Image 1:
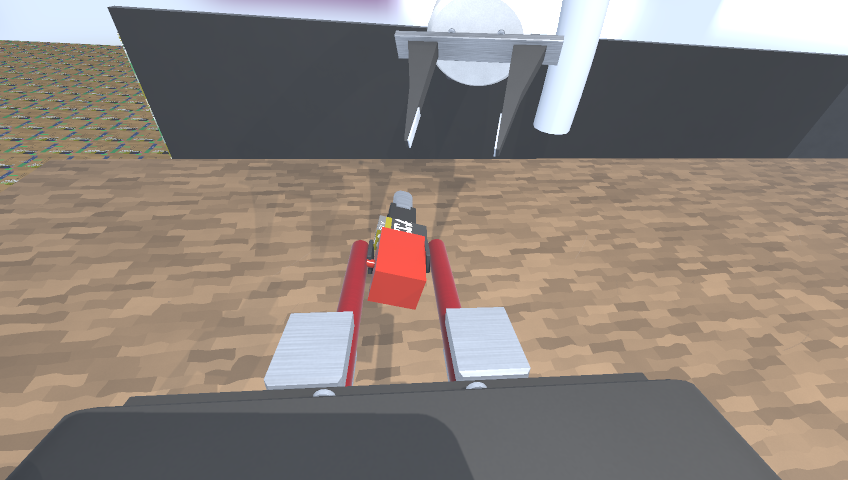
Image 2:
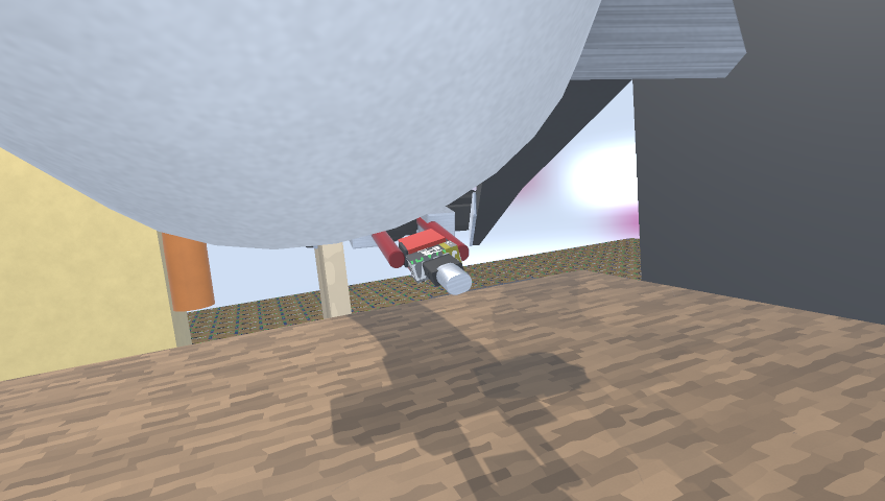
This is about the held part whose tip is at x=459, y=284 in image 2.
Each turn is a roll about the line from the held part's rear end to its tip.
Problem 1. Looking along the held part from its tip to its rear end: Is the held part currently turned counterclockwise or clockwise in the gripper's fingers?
Counterclockwise

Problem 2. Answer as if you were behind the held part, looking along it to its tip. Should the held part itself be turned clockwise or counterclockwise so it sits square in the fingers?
Counterclockwise

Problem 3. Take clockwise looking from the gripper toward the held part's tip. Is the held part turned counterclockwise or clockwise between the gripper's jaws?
Clockwise

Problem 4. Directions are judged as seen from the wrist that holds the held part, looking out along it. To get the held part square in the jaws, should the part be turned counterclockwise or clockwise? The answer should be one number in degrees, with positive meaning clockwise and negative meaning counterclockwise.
-14
